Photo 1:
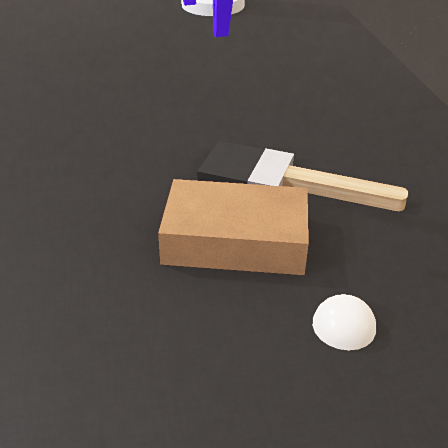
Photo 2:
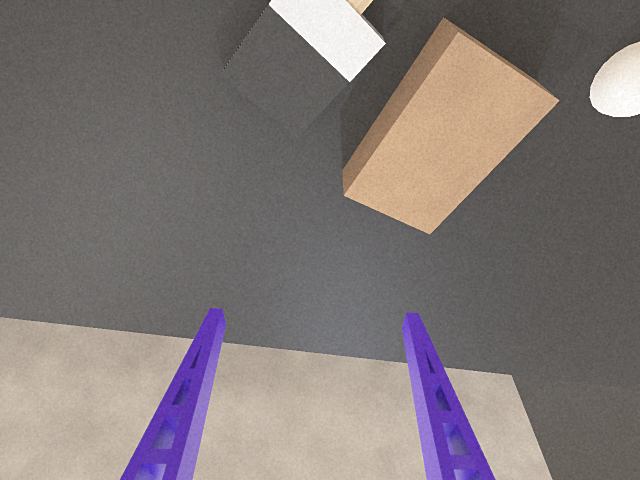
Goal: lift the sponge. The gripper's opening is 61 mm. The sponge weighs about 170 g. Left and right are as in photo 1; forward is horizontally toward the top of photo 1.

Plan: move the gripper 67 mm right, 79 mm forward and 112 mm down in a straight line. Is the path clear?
Yes.
